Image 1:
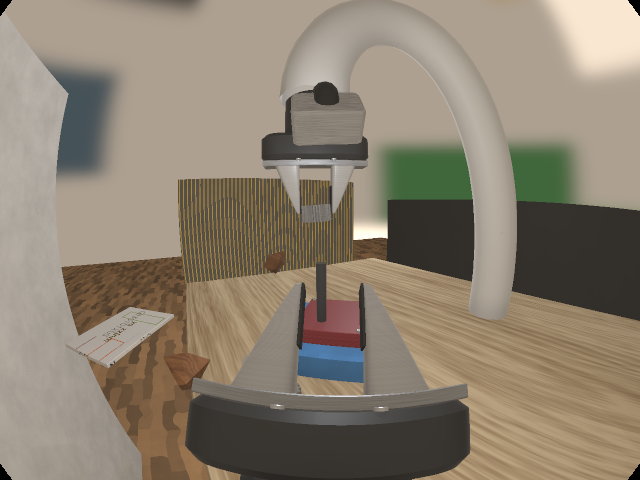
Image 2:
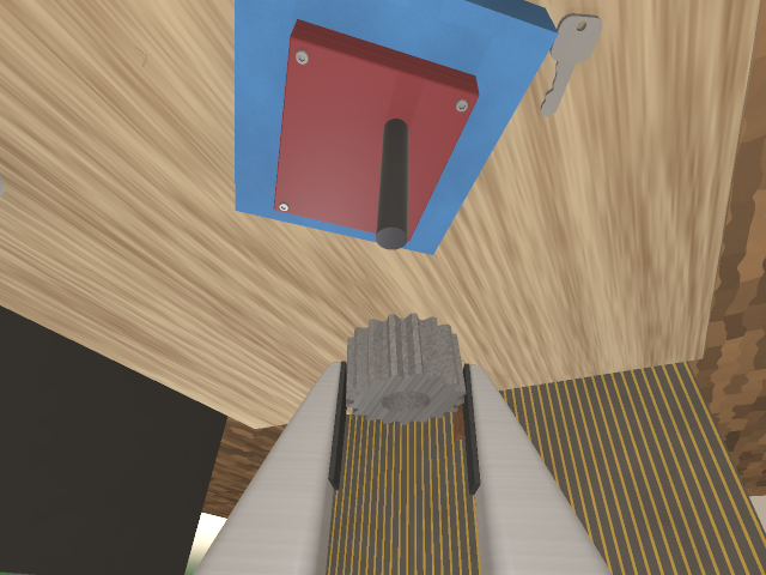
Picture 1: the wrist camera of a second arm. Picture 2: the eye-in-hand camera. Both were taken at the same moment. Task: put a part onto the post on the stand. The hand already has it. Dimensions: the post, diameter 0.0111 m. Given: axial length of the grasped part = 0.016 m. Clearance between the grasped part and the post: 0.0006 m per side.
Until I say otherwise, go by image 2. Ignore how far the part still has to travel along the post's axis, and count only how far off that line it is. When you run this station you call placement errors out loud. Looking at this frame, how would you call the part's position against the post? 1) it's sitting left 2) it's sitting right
2
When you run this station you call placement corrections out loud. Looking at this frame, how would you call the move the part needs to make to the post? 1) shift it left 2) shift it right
1
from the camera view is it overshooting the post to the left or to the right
to the right
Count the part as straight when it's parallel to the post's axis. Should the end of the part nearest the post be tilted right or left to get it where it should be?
right
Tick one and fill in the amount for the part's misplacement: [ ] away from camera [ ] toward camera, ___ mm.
Toward camera, 5.0 mm
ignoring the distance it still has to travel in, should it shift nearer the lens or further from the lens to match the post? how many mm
further from the lens, 5.0 mm
